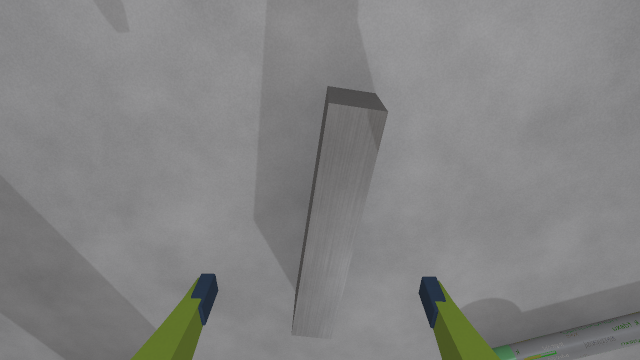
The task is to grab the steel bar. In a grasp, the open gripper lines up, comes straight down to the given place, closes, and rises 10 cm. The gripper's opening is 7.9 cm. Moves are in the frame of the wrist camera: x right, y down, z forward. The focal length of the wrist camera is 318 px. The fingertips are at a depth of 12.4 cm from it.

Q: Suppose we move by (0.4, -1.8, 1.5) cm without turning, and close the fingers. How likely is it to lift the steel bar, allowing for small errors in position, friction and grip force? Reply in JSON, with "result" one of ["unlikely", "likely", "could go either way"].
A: {"result": "could go either way"}

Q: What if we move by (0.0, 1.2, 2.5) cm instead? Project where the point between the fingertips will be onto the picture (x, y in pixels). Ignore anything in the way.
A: (318, 291)

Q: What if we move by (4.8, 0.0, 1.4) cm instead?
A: (430, 272)

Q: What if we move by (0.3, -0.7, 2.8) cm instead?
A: (325, 248)

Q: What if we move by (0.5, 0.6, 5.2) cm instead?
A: (327, 264)

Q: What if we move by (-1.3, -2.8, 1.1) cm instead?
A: (288, 208)
